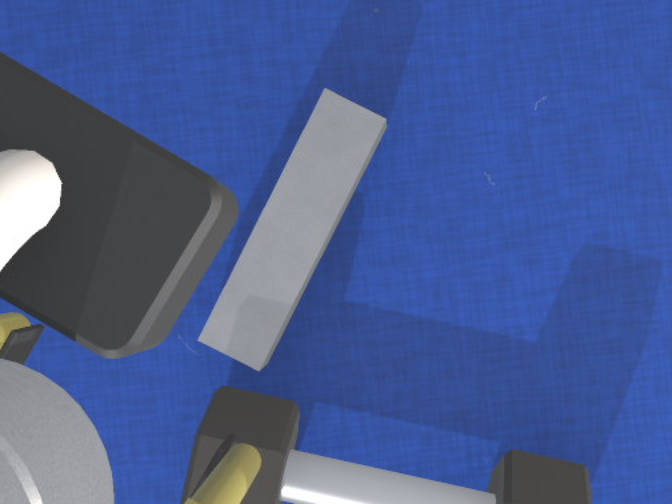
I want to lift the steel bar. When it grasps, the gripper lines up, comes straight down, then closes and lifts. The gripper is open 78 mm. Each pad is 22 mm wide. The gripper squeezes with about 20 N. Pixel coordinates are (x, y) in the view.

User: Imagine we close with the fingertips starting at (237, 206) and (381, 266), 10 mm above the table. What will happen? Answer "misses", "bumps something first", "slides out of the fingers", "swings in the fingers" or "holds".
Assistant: holds
